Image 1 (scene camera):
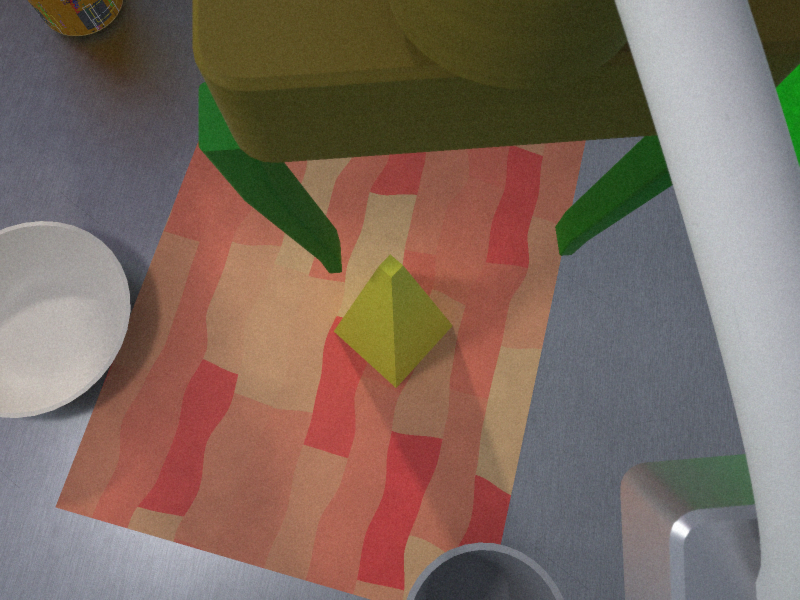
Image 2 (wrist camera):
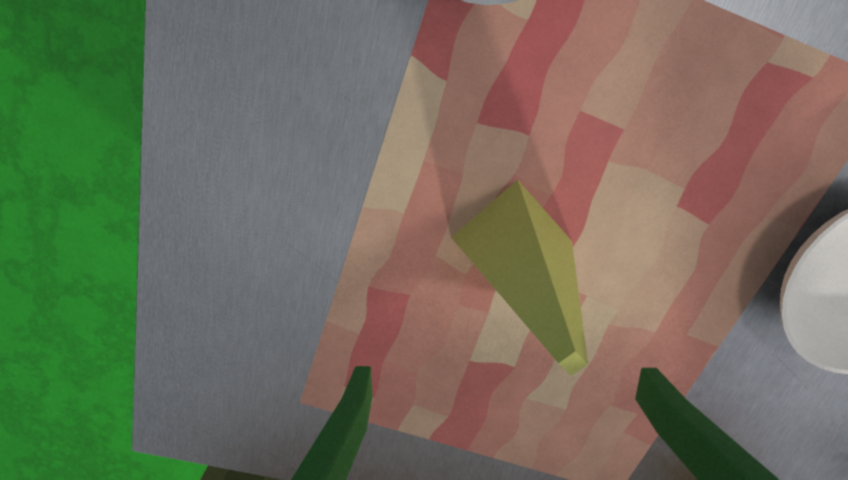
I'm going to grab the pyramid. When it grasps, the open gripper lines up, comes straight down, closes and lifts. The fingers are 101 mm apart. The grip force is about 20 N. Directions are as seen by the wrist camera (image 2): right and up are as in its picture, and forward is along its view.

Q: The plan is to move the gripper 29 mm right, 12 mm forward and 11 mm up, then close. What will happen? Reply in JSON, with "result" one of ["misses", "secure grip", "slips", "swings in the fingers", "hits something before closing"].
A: {"result": "secure grip"}
